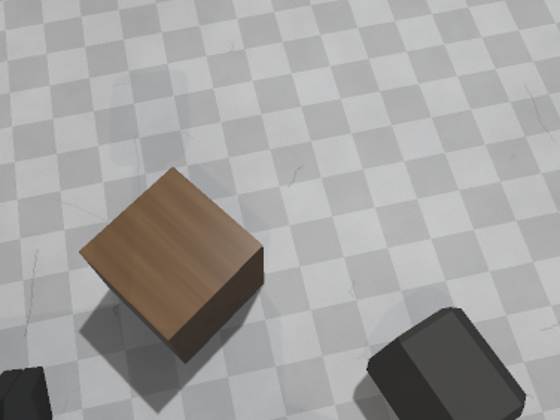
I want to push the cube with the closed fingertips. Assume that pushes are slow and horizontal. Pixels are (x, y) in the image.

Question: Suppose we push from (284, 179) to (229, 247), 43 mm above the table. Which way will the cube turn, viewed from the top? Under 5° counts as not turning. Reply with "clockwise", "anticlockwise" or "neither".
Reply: clockwise

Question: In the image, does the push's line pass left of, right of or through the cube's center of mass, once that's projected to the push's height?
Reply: Right of it

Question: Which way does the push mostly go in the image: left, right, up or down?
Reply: down
